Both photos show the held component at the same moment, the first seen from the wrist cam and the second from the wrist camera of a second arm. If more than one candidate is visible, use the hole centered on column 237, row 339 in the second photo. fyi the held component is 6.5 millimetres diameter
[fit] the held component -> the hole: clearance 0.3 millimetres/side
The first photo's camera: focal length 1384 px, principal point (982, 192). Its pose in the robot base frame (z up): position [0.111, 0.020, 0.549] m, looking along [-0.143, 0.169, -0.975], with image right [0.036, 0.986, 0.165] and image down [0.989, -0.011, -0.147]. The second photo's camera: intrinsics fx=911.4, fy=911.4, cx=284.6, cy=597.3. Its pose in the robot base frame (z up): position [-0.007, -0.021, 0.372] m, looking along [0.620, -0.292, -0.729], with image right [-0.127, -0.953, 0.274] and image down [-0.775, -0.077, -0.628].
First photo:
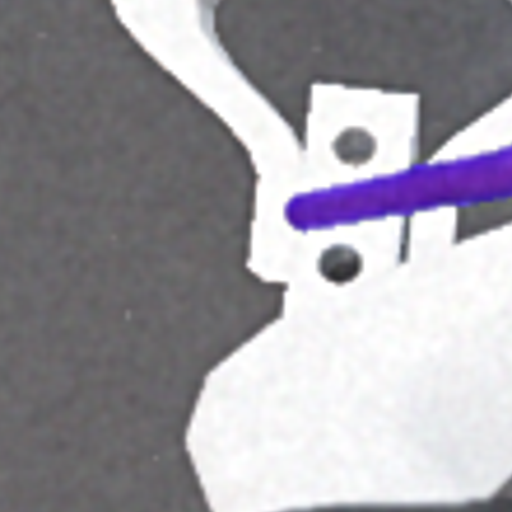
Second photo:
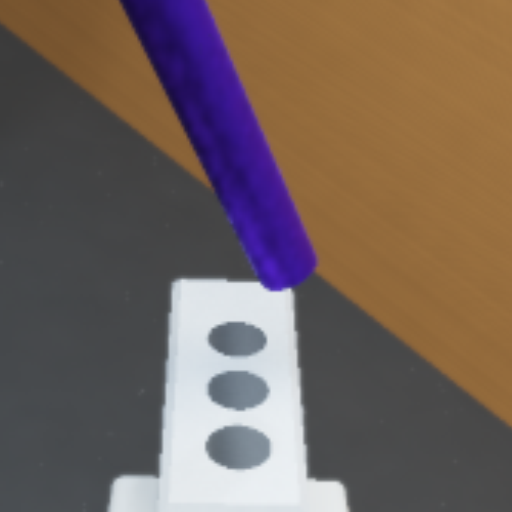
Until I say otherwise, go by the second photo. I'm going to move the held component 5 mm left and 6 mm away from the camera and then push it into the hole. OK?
Not yet. Swing the held component's tail end 27 degrees right and 2 degrees away from the camera, pivoting on its tip. Then make that move, and guide it straight in.
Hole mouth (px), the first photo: (340, 264)
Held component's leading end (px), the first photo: (304, 212)
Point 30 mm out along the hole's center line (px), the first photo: (328, 243)
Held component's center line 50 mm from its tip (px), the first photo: (467, 179)
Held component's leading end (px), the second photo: (289, 270)
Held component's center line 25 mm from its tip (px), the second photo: (177, 31)
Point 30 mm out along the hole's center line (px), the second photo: (245, 72)
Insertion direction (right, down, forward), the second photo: [-0.07, 0.63, 0.77]
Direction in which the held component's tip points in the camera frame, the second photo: [0.39, 0.56, 0.73]
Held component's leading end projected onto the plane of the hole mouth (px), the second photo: (281, 372)
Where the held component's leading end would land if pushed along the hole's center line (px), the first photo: (310, 223)
